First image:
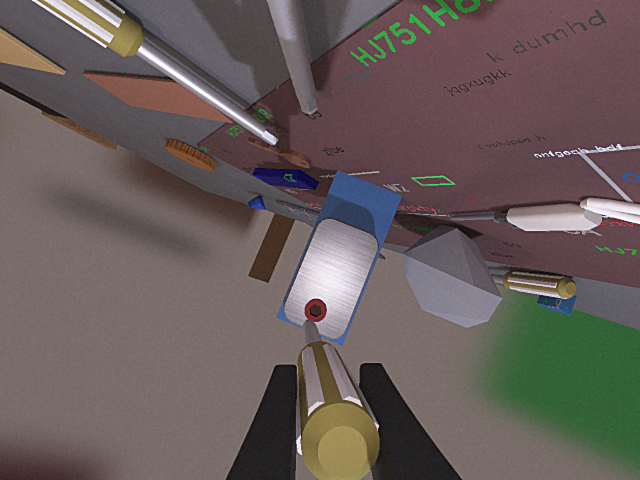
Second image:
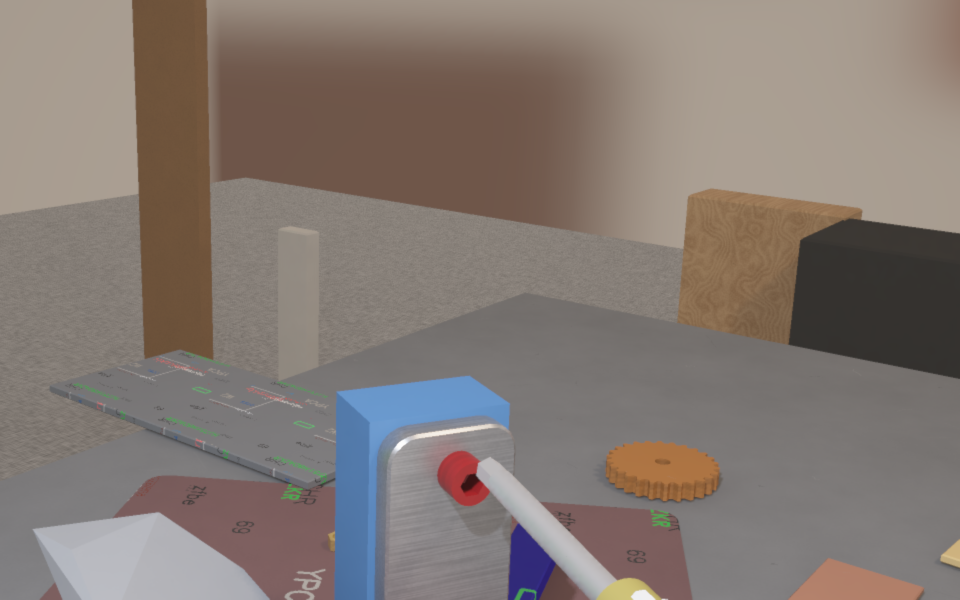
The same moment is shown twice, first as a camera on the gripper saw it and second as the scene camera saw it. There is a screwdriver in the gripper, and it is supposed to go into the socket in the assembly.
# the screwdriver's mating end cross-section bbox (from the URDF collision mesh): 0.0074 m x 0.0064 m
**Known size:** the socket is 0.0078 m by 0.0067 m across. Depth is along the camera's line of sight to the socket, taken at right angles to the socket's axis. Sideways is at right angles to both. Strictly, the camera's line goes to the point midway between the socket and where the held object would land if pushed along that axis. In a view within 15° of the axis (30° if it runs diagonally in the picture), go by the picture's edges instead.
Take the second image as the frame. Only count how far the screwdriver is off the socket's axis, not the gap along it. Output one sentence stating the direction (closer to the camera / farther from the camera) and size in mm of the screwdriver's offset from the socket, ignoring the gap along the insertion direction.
The screwdriver is 5.3 mm closer to the camera.
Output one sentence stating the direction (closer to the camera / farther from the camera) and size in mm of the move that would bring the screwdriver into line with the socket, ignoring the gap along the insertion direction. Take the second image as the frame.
Move it 5.3 mm farther from the camera.
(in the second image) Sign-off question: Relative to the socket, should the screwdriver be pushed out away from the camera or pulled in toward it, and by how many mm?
Out away from the camera, 5.3 mm
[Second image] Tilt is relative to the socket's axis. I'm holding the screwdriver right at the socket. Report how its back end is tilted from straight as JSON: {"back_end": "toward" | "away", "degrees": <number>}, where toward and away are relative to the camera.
{"back_end": "toward", "degrees": 5}
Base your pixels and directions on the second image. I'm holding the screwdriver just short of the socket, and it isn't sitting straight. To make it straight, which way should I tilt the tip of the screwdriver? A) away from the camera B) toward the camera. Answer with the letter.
B
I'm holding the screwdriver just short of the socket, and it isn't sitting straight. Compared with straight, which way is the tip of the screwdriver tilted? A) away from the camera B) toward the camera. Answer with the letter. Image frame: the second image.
A
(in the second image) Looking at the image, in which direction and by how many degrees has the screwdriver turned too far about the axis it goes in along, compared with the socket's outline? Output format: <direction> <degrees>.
counterclockwise 23
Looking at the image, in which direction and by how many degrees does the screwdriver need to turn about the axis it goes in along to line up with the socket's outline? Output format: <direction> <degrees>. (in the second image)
clockwise 23
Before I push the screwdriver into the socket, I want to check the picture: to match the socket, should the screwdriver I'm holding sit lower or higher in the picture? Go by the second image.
lower
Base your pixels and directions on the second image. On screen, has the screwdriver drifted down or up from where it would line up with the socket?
Up
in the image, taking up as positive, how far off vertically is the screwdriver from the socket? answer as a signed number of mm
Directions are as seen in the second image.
+6.1 mm
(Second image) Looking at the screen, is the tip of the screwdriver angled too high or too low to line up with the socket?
Too high
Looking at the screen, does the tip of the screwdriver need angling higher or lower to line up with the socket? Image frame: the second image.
Lower
